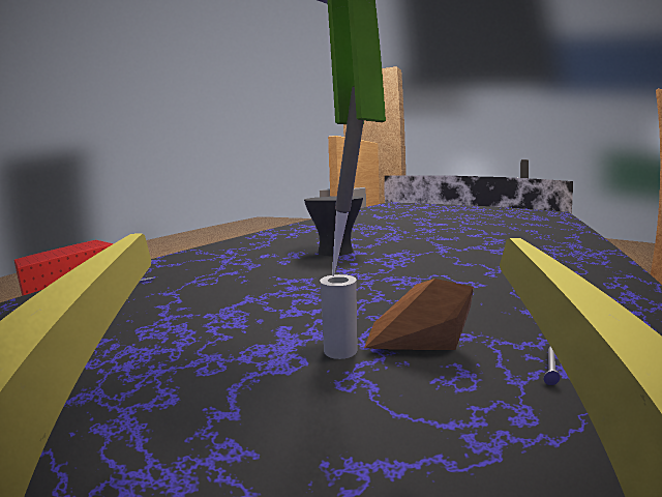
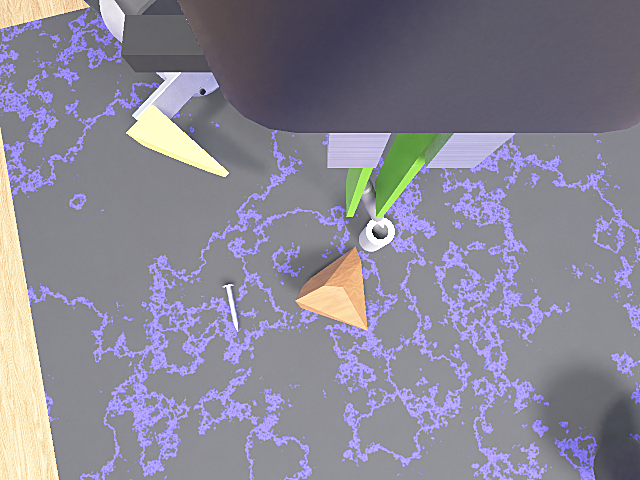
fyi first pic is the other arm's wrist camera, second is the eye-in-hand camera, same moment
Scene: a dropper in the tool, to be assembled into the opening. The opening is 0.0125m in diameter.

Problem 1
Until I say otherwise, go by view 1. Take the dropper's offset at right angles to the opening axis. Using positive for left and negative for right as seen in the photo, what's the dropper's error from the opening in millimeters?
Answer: +2.9 mm

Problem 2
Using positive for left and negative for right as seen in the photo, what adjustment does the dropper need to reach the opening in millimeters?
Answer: -2.9 mm

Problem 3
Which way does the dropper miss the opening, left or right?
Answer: left

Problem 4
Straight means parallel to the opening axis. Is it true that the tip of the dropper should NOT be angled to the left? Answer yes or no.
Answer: yes

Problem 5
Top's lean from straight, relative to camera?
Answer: 12° toward the camera.

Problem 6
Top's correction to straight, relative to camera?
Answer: 12° away from the camera.
